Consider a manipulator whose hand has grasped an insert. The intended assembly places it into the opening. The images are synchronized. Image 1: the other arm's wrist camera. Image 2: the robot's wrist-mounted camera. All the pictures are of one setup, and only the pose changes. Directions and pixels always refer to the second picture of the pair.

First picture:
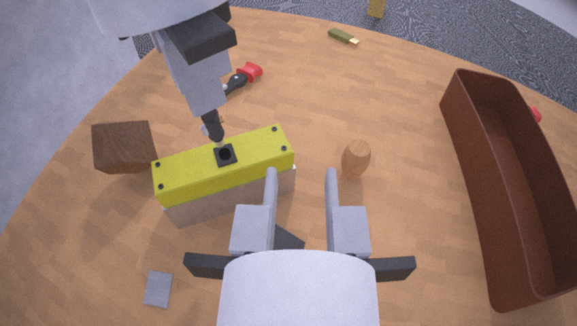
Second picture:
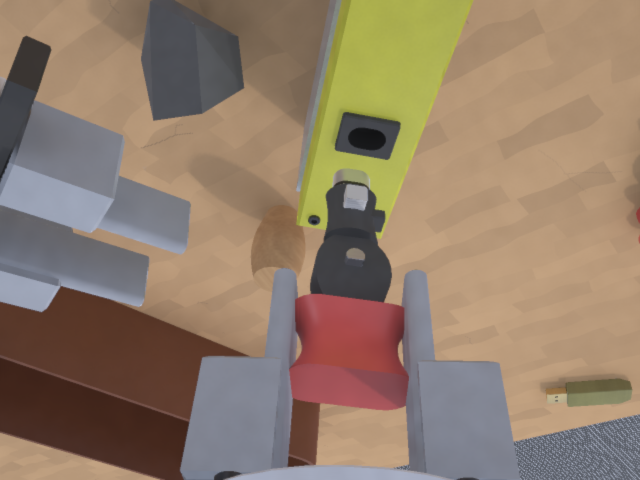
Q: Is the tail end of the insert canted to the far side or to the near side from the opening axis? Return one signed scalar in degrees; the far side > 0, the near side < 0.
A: -3
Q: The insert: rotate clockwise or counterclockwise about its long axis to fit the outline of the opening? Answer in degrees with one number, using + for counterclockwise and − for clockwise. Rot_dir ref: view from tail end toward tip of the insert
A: -1
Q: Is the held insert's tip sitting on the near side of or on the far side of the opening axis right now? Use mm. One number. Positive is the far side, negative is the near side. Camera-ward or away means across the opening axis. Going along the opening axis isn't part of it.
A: -2.2
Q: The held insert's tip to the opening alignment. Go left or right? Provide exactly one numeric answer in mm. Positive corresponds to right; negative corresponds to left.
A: 4.0

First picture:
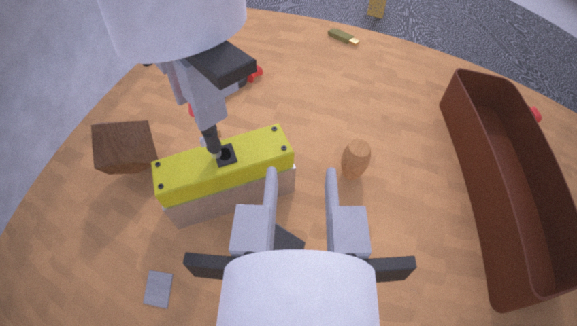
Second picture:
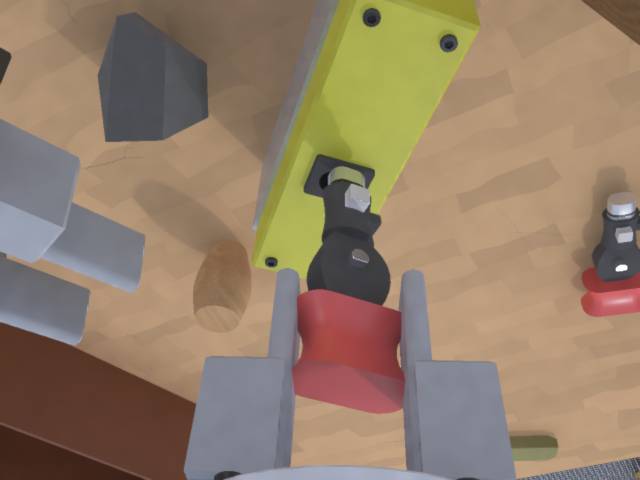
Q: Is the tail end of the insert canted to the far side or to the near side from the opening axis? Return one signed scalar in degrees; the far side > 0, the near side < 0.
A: 0
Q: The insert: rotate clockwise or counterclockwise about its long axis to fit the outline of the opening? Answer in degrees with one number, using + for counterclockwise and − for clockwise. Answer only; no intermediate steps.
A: 6
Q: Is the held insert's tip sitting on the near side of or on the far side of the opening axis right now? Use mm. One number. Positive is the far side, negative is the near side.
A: -5.1
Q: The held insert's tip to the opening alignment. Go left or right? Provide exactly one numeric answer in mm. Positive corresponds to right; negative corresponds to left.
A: -2.1

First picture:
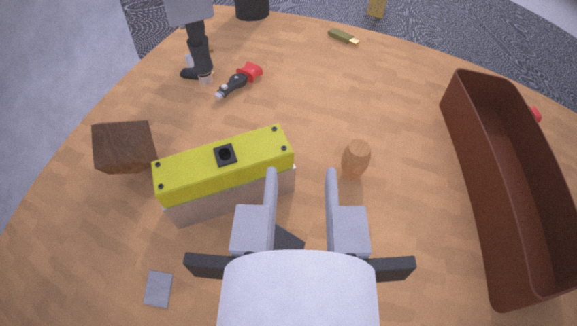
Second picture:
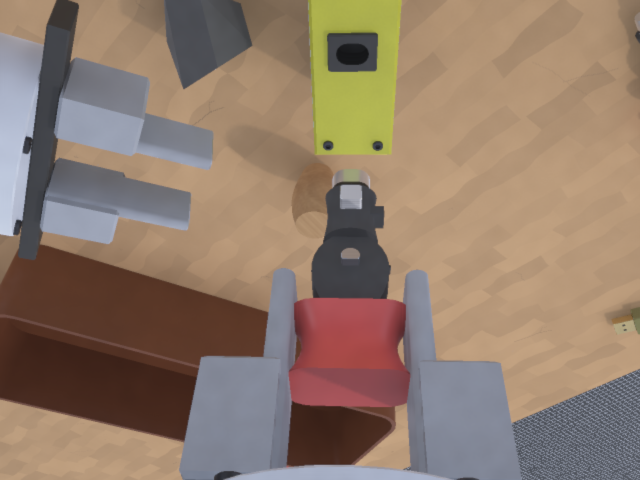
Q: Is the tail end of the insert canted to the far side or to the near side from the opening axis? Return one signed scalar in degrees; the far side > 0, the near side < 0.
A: 0
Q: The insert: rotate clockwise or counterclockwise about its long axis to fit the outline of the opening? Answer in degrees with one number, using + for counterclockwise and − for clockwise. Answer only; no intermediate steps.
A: 0
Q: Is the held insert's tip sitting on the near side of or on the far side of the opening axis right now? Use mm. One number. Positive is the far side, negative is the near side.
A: 0.0
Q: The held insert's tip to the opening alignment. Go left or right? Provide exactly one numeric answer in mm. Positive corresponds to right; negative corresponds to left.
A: 0.0
